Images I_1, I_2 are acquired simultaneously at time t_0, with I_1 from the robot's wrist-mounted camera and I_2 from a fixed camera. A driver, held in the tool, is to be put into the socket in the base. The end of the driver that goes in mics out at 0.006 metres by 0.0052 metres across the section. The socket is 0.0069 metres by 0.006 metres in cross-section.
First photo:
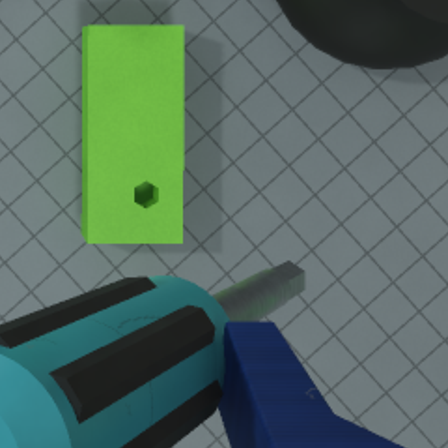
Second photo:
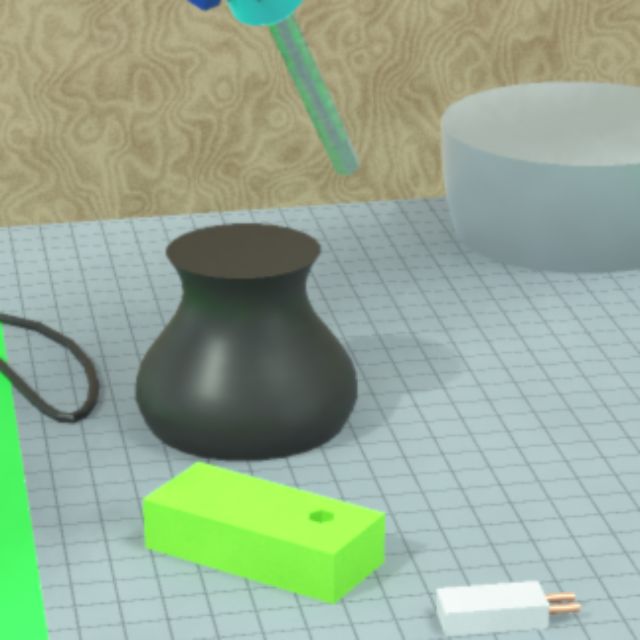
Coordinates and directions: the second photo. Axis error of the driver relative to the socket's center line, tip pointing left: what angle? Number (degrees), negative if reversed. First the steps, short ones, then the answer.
Tip at [348, 166]
30 mm back along its center line: [304, 71]
If it were straight, that would be at [348, 32]
The difference has a component of 43.6 px left
At about 4.72 px/mm, that's 43.6 / 4.72 = 9.2 mm
Its tail end leans asin(9.2 / 30) = 18° that way, so its tip points right
So: -18

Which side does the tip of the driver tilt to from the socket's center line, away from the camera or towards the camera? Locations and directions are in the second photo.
Away

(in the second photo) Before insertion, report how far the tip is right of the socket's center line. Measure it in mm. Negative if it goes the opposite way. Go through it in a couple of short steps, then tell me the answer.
Tip at [348, 166], socket at [321, 516]
Gap along the axis ≈ 83.8 mm
Pushed straight in, it lands at [347, 503]
Its miss has a component of 26.4 px right
Scale that way ≈ 4.2 px/mm
Offset = 26.4 / 4.2 = 6.3 mm
So: 6.3

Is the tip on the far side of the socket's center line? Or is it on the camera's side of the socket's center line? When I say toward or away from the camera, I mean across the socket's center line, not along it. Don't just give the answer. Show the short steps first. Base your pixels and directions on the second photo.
The second photo: tip at [348, 166], socket at [321, 516]
The first photo: tip at [289, 278], socket at [146, 194]
Let g be the gap along the axis, d the offset away from the second photo's camera, and s the offset to the right in the second photo
s ≈ 6.3 mm
In the second photo it looks 77.2 mm out along the axis: 0.89 g + 0.47 d = 77.2
In the first photo it looks -3.9 mm across the axis (down is positive): -0.94 d + 0.35 s = -3.9
Solving: g = 83.3 mm, d = 6.5 mm
So: Far side

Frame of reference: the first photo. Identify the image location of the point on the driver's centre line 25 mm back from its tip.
[241, 305]

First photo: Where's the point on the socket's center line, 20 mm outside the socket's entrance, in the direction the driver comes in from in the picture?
[161, 207]

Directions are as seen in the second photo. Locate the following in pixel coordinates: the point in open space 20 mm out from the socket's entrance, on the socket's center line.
[320, 440]

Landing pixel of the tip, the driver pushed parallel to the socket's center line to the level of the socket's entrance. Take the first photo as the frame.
[181, 203]

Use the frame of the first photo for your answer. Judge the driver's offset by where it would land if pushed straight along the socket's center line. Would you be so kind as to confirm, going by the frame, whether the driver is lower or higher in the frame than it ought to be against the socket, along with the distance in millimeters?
Lower, 2.0 mm

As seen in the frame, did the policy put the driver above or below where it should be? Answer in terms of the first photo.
Below
